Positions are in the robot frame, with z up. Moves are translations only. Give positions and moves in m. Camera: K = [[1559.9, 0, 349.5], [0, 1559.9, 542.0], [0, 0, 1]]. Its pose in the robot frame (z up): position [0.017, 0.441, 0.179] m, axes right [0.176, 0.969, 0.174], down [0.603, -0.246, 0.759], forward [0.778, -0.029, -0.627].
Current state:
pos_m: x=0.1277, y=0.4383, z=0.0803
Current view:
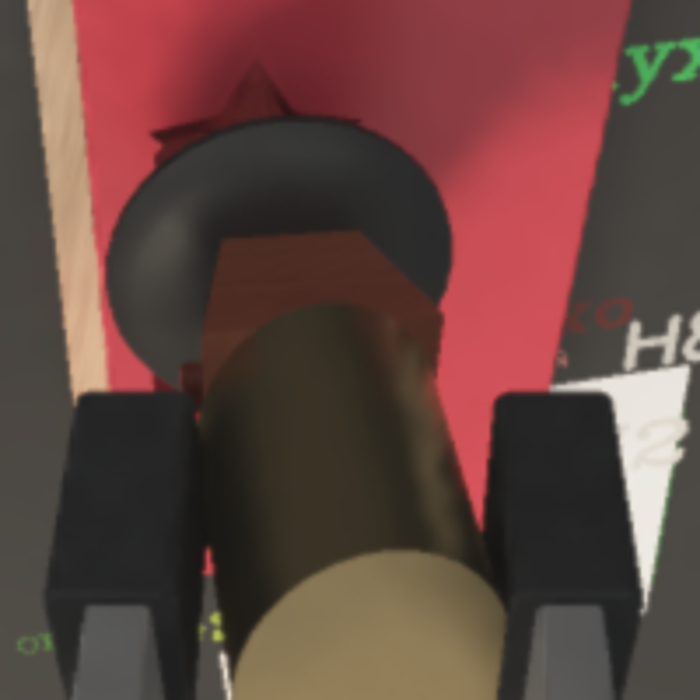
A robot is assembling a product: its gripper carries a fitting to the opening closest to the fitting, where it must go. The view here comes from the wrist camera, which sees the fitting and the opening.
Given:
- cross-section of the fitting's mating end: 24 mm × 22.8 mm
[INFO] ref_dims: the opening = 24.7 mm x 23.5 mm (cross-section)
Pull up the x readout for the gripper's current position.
0.1277 m
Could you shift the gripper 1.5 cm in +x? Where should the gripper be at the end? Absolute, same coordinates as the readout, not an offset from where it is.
x=0.1427, y=0.4383, z=0.0803
